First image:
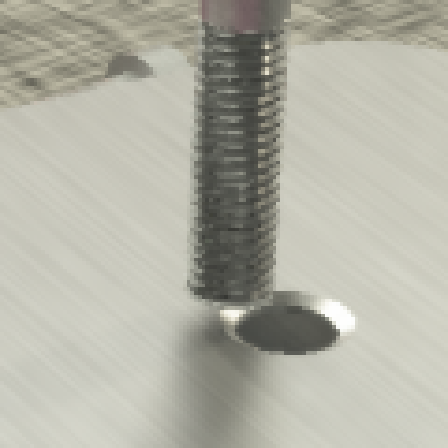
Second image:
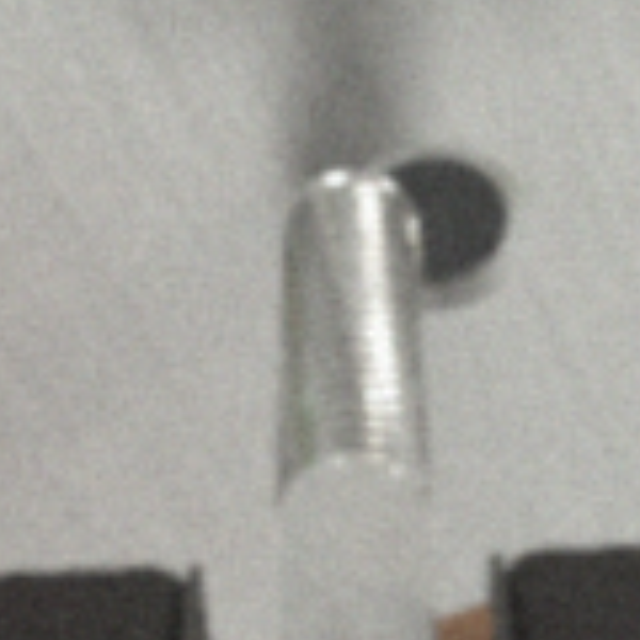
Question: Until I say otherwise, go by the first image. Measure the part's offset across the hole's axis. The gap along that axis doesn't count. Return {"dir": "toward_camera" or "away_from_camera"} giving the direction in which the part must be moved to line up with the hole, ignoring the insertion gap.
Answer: {"dir": "toward_camera"}

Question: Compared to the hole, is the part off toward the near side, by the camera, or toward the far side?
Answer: Toward the far side, 0.9 mm.

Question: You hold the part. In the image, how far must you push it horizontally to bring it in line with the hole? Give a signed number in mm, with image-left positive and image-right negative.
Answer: -5.2 mm

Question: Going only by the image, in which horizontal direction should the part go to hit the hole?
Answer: Rightward
